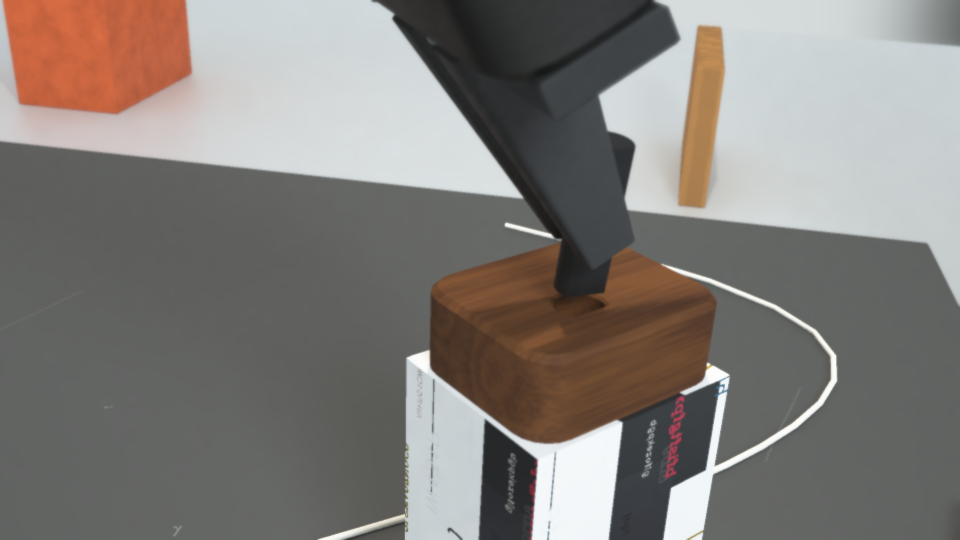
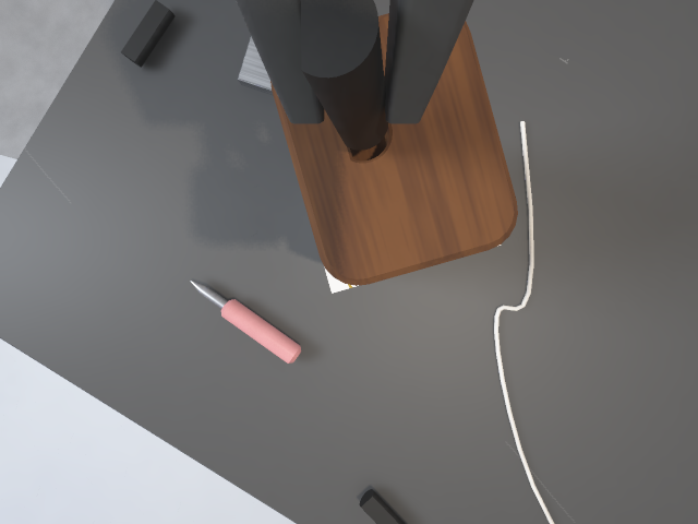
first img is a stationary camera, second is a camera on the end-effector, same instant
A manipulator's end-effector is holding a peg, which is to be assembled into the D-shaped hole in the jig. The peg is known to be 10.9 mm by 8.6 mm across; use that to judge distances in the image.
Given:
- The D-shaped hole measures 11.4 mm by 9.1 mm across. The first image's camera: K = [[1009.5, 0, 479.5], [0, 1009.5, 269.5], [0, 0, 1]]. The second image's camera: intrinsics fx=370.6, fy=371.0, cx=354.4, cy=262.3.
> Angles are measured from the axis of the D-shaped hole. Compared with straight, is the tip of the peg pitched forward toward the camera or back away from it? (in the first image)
The tip is pitched back away from the camera.
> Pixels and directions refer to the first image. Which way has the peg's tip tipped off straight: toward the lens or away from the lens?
Away from the lens, by 5°.
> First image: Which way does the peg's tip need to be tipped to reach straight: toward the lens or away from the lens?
Toward the lens, by 5°.
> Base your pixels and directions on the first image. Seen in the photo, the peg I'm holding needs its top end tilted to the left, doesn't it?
Yes
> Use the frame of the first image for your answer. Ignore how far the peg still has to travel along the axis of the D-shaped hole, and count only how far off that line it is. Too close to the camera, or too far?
Too close.
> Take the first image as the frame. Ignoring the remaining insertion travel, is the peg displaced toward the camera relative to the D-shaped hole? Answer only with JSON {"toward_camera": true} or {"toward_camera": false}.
{"toward_camera": true}
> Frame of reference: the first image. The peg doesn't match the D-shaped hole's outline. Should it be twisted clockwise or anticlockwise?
anticlockwise
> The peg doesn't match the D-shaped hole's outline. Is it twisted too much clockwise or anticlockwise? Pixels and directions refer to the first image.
clockwise
